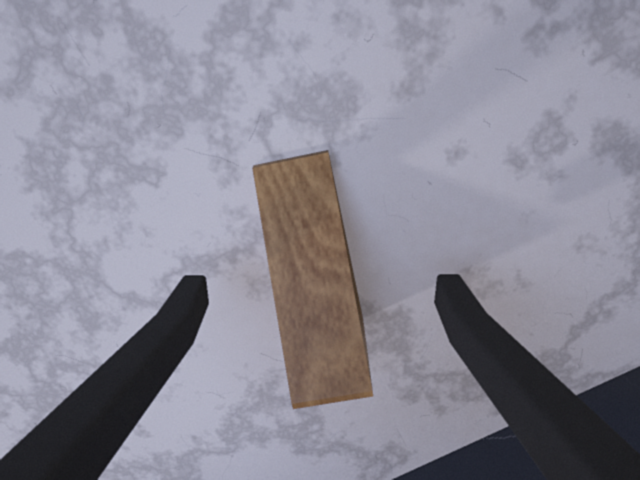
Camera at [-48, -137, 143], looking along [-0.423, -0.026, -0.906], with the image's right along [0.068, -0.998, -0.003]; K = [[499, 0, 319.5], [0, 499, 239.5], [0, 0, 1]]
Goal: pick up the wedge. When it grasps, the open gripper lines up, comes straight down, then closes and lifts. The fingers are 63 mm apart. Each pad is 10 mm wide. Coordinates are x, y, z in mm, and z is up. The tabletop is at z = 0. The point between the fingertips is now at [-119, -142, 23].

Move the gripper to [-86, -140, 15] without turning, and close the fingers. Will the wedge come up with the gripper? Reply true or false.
false

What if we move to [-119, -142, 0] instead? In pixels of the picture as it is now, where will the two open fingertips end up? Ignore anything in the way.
[222, 253] and [420, 252]
